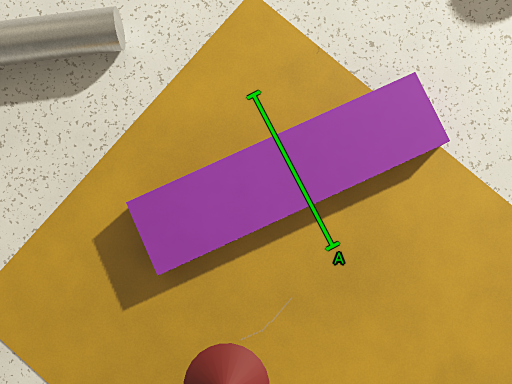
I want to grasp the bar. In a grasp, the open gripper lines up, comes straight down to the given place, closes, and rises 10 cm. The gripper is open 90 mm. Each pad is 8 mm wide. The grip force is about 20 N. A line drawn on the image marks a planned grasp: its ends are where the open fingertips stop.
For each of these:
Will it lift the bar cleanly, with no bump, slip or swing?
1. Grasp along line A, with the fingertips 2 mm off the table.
Yes
